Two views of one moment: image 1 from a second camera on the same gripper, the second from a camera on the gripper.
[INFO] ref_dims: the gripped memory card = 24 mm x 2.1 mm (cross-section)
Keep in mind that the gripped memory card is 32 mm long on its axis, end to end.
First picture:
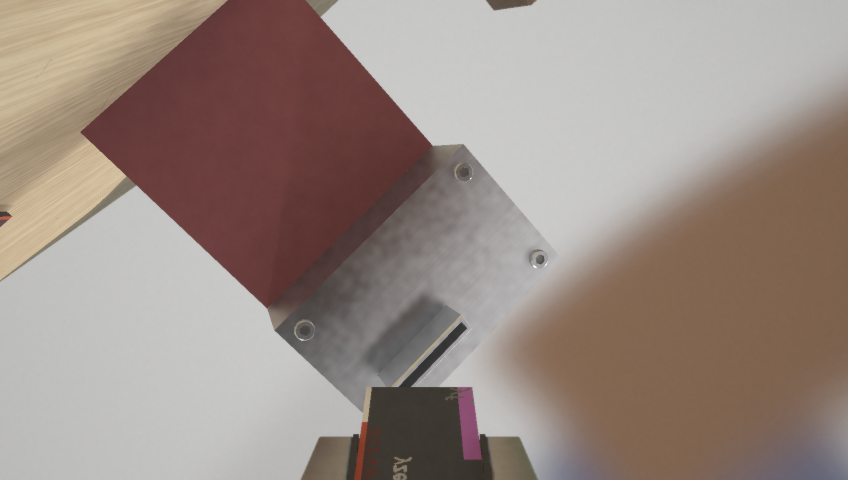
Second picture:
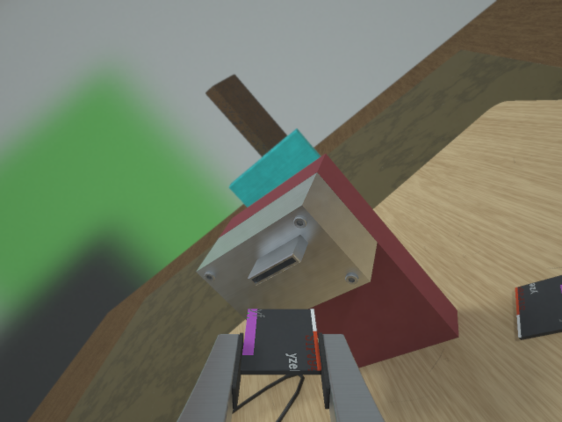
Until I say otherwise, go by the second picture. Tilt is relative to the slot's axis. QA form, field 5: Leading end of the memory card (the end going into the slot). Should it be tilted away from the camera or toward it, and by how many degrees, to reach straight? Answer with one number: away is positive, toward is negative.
-18.1°
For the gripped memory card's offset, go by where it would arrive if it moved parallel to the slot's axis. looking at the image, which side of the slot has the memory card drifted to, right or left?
right
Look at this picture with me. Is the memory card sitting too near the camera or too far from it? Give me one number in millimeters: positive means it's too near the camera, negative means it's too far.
+3.5 mm
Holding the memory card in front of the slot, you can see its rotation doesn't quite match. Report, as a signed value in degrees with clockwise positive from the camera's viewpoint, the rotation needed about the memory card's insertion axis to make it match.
-41.0 degrees
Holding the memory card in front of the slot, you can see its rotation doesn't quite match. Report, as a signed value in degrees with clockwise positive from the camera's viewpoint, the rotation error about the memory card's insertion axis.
+41.0 degrees
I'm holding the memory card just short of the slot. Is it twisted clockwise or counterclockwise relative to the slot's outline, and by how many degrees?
Clockwise, 41.0 degrees.
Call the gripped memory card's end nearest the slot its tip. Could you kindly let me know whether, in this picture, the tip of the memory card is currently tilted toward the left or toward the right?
The tip is tilted toward the left.
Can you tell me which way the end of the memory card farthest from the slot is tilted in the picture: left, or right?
Right
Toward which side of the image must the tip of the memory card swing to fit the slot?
Right
